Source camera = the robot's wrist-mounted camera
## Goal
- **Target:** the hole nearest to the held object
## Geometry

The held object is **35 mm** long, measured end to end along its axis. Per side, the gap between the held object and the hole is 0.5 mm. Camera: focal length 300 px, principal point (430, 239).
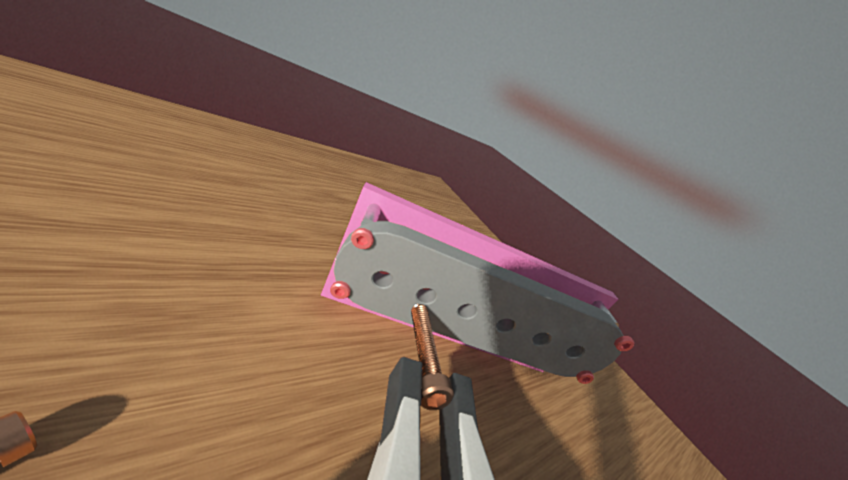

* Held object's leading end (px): (418, 310)
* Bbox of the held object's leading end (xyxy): [410, 303, 426, 316]
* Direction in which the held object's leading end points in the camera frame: [-0.16, -0.46, 0.87]
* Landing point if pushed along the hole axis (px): (419, 306)
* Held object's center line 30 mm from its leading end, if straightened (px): (415, 388)

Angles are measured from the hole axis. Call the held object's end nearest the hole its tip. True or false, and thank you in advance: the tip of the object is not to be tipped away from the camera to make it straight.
True

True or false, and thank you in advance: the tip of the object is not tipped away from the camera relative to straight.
False

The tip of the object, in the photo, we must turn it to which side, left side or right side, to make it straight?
right

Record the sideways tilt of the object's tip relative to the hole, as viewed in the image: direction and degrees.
Left, 9°

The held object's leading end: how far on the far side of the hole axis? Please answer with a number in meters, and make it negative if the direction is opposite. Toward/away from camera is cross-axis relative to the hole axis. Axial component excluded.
0.005

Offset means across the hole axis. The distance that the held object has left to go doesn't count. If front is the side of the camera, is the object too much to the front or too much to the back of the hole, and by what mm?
Too much to the back, 5 mm.
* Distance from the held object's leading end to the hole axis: 0.005 m
